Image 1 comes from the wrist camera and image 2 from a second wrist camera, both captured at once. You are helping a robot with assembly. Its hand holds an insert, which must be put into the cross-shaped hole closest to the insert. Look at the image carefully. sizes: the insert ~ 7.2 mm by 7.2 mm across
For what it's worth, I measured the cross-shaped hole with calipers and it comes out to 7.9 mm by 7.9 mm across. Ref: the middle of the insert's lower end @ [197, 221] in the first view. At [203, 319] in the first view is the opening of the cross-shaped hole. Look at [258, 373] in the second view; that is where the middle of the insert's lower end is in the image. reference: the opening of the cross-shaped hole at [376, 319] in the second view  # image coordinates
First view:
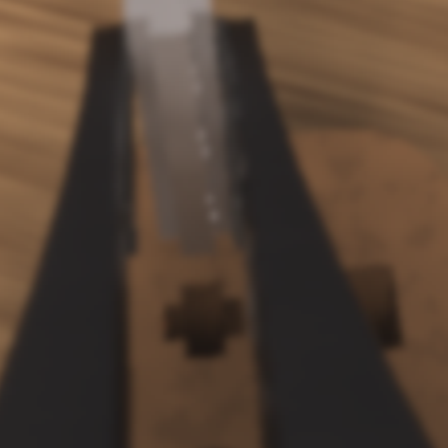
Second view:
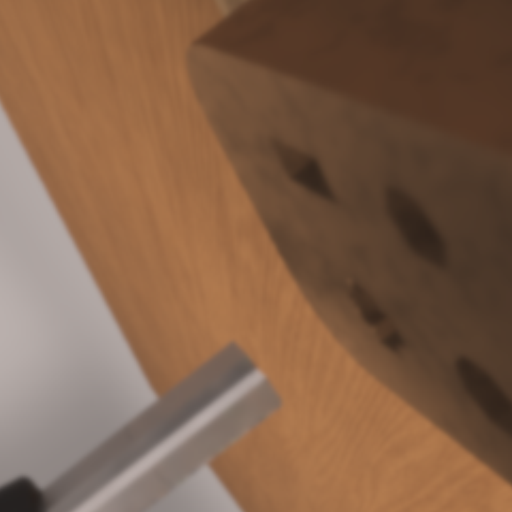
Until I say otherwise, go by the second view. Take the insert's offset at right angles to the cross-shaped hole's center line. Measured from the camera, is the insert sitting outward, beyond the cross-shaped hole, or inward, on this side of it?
Outward

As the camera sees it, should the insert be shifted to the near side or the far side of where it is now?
the near side

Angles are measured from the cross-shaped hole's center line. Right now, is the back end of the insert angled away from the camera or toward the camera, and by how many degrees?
Away from the camera, 2 degrees

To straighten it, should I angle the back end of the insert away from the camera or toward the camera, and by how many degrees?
Toward the camera, 2 degrees

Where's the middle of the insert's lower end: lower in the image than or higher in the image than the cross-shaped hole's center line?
higher

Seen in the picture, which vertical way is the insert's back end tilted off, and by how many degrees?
Down, 2°

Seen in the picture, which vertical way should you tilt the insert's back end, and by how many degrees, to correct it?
Up, 2°
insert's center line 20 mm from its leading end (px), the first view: [180, 98]
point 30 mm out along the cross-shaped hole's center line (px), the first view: [195, 144]
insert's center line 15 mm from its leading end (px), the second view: [133, 469]
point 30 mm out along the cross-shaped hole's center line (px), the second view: [108, 511]
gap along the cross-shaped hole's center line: 10.9 mm
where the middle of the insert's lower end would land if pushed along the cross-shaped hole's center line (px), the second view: [353, 304]
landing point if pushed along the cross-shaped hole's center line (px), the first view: [200, 280]

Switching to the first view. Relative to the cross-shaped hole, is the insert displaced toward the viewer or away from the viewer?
Away from the viewer

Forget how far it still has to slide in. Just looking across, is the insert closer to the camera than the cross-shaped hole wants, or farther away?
farther away

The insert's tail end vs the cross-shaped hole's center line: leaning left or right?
left

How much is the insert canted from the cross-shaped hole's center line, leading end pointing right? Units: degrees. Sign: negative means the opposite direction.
3
